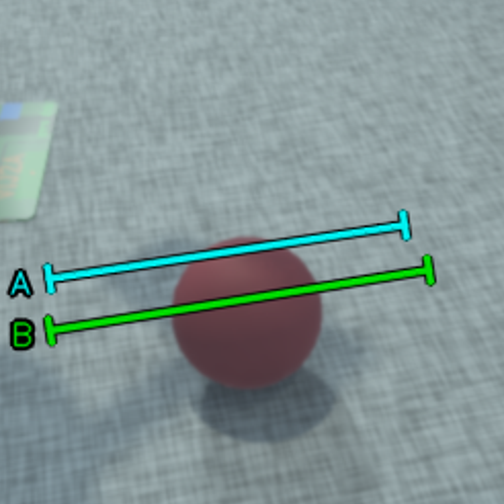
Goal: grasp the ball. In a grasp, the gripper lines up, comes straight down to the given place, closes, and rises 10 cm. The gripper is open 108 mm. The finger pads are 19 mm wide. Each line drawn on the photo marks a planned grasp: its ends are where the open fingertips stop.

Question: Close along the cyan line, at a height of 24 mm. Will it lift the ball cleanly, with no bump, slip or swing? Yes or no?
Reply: No
